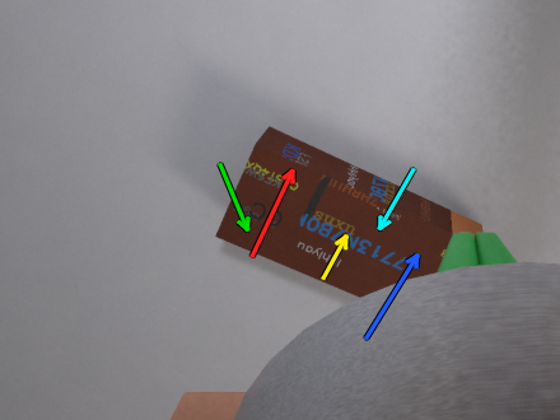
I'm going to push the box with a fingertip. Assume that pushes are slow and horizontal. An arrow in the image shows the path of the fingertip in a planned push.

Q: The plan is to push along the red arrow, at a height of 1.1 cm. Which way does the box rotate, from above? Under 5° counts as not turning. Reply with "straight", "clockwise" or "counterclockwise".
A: clockwise
